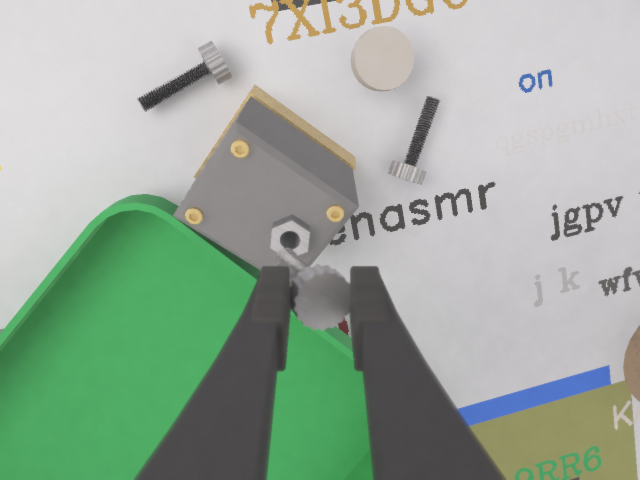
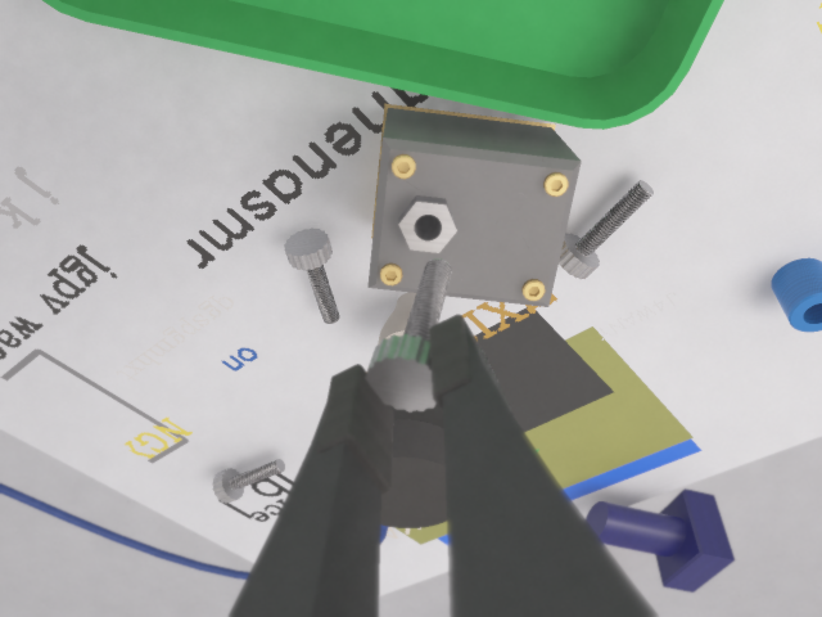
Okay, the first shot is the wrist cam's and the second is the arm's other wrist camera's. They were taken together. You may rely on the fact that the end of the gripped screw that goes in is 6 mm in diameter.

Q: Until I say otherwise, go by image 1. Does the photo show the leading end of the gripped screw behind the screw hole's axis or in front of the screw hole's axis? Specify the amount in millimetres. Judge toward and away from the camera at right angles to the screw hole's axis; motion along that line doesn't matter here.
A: 3 mm in front
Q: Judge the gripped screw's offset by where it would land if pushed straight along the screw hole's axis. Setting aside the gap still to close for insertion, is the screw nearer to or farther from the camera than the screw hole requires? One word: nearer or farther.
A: nearer
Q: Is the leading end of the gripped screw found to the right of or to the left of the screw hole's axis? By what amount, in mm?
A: 1 mm left
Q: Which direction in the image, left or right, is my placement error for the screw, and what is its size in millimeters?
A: Left, 1 mm
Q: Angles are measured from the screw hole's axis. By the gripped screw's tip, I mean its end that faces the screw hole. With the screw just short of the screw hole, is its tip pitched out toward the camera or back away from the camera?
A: Back away from the camera
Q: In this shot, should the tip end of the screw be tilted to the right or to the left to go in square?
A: It should be tilted to the right.
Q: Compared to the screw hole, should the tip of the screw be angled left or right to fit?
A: Right.
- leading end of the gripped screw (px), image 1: [285, 257]
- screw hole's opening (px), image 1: [290, 240]
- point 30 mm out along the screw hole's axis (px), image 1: [284, 288]
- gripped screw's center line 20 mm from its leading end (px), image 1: [306, 281]
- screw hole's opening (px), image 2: [428, 227]
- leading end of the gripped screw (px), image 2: [438, 268]
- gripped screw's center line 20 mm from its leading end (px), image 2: [419, 333]
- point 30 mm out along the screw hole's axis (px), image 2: [431, 278]
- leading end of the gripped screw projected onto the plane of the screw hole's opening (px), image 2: [435, 239]
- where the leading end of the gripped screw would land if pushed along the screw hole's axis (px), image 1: [288, 230]
